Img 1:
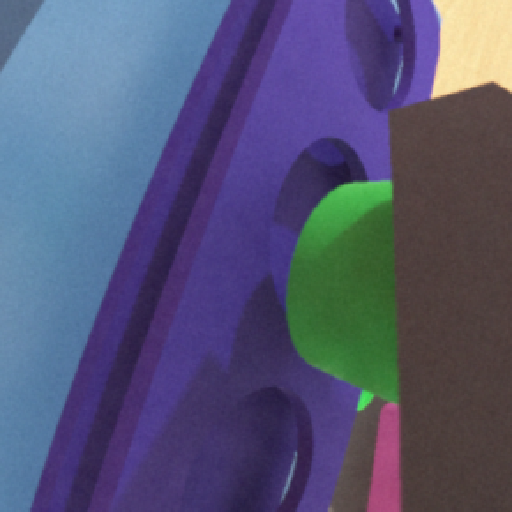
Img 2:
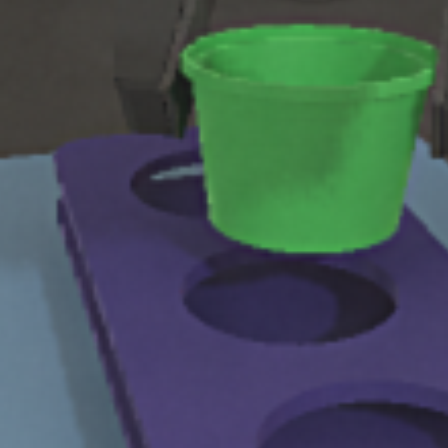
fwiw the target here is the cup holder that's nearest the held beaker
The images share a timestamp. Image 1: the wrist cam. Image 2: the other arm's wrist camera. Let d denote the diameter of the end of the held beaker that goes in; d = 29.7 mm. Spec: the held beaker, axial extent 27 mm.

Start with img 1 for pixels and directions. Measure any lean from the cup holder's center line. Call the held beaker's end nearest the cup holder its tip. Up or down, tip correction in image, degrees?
Down 2.8°
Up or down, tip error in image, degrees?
Up 2.8°
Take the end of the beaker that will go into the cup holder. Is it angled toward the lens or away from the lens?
Away from the lens
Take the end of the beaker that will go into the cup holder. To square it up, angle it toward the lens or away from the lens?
Toward the lens
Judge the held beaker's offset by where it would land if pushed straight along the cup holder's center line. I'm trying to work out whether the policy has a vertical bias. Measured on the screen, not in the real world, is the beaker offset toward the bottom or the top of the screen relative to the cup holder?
Bottom
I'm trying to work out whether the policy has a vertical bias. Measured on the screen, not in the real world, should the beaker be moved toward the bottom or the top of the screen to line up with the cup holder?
Top
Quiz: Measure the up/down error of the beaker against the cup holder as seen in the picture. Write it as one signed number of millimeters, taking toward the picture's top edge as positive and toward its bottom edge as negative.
-6.7 mm
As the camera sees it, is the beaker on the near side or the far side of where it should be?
the near side
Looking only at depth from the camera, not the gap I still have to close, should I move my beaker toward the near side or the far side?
Toward the far side.
